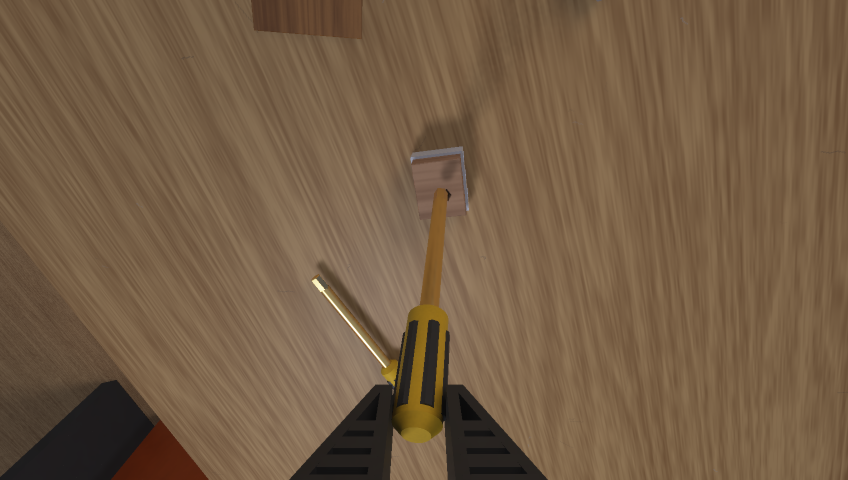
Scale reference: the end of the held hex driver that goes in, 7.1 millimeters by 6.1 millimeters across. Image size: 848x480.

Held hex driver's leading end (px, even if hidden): (441, 192)
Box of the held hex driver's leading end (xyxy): [435, 188, 446, 197]
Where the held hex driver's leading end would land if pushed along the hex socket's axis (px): (441, 187)
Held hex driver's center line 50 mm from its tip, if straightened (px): (433, 232)
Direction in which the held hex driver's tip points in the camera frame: [0.09, -0.60, 0.79]
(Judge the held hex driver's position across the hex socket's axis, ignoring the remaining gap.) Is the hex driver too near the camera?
Yes
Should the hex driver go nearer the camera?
No
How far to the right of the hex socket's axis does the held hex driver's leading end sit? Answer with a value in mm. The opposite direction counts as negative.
-2
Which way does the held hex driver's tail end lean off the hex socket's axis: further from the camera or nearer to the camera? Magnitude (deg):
Further, 11 deg
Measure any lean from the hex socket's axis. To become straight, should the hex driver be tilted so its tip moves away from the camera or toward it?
It should be tilted so its tip moves away from the camera.
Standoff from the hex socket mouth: 9 mm
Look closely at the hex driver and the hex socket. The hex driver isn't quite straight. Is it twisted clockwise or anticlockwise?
clockwise
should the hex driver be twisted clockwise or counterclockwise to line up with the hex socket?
counterclockwise
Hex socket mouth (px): (444, 195)
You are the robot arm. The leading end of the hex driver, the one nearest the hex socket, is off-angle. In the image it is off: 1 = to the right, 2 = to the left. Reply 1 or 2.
2
